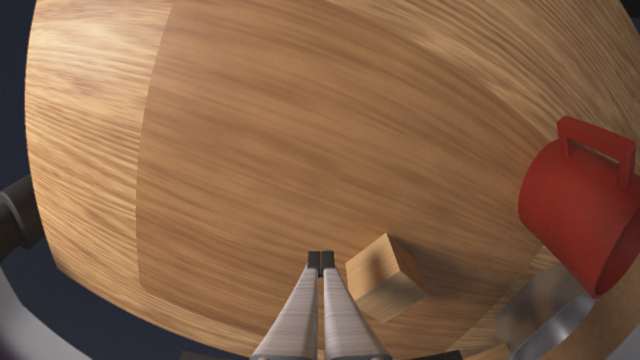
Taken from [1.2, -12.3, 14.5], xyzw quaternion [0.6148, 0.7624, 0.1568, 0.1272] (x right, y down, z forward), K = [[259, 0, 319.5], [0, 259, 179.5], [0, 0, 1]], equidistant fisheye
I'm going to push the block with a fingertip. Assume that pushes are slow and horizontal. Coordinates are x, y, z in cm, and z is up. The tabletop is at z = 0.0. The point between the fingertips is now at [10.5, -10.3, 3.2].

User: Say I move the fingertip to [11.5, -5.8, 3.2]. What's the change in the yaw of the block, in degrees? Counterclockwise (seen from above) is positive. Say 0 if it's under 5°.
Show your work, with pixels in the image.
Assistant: The push goes from [320, 255] to [387, 277].
In the image, it goes mostly right.
The center of mass is at [385, 278]. Projected to the push's height, it's at [388, 291].
The push's line passes above the center of mass.
Pushing right, above the center of mass, turns it clockwise.
Answer: -23

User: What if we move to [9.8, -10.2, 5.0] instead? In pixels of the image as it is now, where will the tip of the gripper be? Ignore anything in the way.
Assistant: [325, 268]

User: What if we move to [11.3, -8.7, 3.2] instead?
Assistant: [343, 270]

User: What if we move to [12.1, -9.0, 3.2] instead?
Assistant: [336, 278]

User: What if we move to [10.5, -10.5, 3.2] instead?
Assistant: [315, 255]

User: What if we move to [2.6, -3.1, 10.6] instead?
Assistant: [591, 227]

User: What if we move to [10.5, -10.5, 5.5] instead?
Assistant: [316, 285]
